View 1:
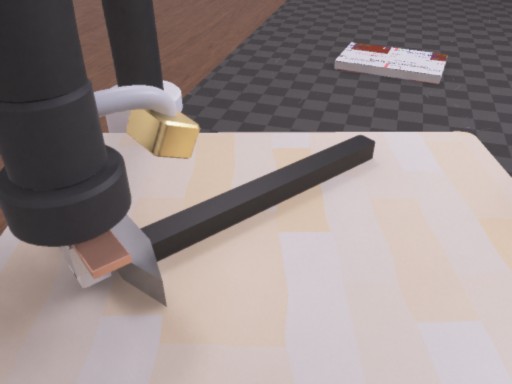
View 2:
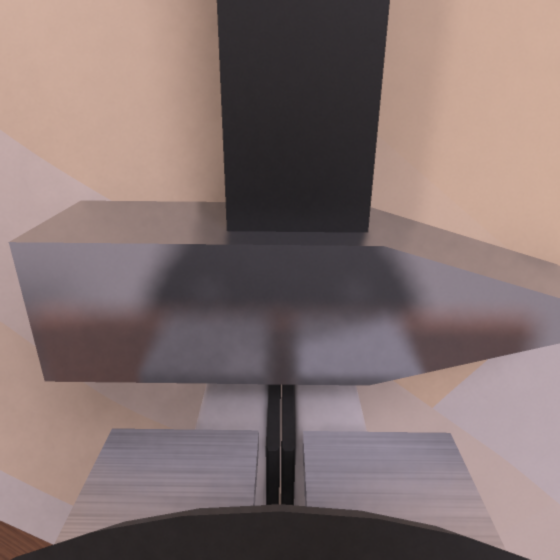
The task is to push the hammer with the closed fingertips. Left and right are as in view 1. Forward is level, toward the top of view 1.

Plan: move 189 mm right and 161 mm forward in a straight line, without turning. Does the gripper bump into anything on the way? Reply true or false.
true
